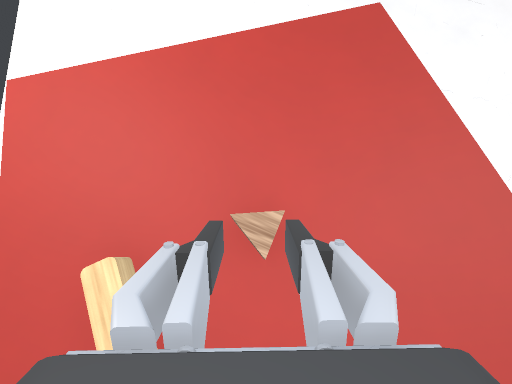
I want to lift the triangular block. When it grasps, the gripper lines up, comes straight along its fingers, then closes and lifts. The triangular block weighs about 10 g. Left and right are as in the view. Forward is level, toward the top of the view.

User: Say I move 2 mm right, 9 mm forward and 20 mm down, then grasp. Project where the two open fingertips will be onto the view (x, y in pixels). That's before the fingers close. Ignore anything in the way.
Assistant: (230, 227) and (284, 226)

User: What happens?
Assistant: A finger hits the triangular block on the way in.
